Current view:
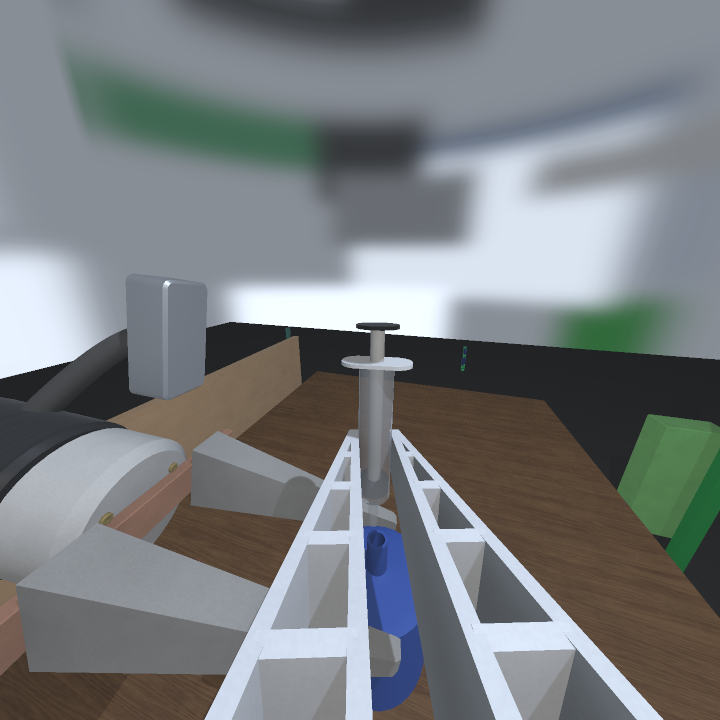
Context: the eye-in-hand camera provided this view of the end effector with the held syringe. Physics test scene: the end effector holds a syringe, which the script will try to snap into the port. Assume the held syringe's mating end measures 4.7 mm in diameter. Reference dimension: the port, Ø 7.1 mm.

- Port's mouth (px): [377, 539]
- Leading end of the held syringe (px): [372, 523]
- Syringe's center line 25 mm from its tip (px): [373, 477]
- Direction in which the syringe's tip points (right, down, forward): [-0.01, 0.98, 0.20]
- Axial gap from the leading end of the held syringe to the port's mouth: 4 mm
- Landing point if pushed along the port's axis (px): [372, 530]
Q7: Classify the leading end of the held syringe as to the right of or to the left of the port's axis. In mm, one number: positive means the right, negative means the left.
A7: -2
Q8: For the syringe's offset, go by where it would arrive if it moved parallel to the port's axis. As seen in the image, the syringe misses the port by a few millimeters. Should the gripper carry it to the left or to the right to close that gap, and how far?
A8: To the right, 2 mm
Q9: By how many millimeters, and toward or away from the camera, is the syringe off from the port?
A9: 4 mm away from the camera.
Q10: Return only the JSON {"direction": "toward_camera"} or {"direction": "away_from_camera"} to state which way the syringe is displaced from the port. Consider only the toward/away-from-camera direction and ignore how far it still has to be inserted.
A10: {"direction": "away_from_camera"}
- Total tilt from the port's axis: 0°
